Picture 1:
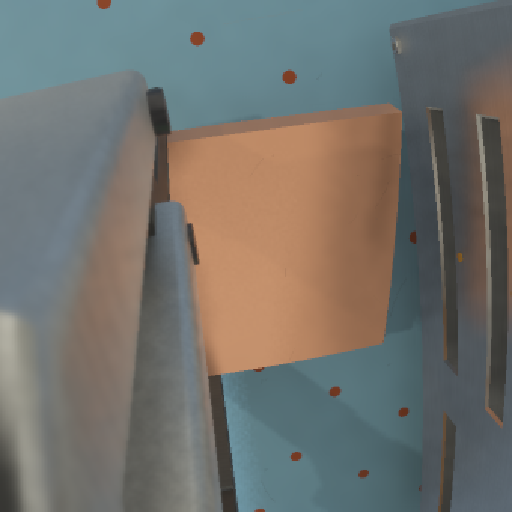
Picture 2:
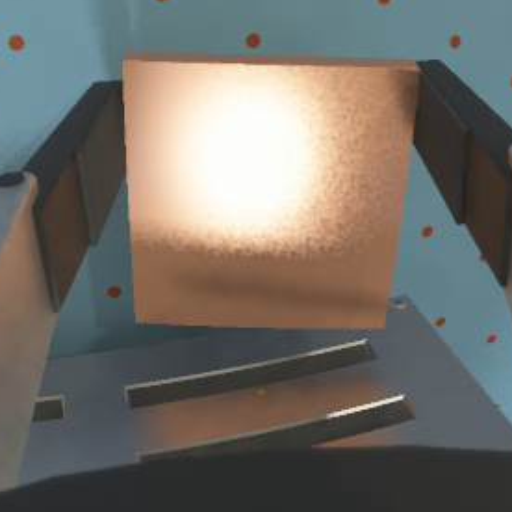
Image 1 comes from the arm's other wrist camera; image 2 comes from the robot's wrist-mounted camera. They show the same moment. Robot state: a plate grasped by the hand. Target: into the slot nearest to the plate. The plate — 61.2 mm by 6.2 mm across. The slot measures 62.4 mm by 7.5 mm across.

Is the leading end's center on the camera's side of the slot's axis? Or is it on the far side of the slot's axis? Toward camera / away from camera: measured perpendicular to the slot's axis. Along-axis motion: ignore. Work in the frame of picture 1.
far side
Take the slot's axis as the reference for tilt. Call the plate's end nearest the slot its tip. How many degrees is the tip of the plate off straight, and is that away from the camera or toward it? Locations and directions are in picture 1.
5.1°, away from the camera
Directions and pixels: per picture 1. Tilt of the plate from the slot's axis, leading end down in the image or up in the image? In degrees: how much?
down, 1.8°
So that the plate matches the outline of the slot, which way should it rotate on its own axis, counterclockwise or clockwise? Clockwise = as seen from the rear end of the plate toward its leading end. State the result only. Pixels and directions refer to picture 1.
counterclockwise
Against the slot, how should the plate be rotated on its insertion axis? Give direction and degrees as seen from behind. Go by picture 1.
Anticlockwise 14.9°
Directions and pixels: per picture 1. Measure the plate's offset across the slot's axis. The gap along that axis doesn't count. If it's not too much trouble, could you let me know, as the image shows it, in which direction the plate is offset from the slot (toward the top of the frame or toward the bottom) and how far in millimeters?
Toward the top of the frame, 6.0 mm
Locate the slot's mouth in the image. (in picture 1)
[447, 247]
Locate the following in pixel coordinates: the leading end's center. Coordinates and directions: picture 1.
[389, 234]
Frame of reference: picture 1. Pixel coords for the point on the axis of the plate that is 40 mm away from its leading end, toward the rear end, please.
[220, 262]
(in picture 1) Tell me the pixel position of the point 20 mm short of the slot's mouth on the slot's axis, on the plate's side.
[366, 266]
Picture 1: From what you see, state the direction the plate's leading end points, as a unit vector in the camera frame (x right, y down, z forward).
[0.99, -0.13, 0.02]
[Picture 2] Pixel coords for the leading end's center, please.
[260, 320]
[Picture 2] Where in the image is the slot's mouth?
[253, 375]
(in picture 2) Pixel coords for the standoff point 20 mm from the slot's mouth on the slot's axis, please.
[250, 310]
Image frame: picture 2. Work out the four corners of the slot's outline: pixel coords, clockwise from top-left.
[126, 387], [365, 341], [376, 357], [130, 407]
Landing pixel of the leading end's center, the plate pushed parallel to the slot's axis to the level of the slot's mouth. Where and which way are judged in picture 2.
[261, 356]
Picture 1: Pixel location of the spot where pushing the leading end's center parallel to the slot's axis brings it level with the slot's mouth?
[434, 224]
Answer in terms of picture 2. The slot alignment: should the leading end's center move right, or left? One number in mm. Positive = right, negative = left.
-2.3
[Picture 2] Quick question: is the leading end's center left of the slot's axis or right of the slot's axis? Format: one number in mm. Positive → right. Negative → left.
2.3
